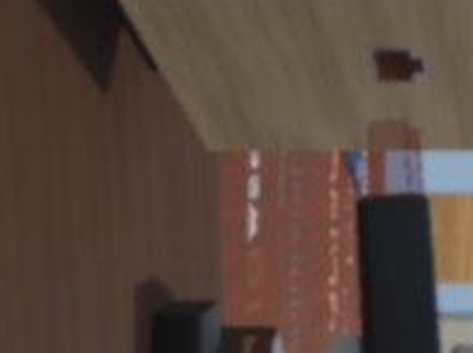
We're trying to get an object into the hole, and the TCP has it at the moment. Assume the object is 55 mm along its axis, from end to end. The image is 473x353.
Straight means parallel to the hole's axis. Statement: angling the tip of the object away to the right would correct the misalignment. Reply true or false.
true

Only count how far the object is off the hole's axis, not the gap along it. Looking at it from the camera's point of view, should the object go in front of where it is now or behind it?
behind

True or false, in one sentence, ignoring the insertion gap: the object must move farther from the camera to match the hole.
True, it must move farther from the camera.

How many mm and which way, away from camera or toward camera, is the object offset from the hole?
2.4 mm toward the camera.
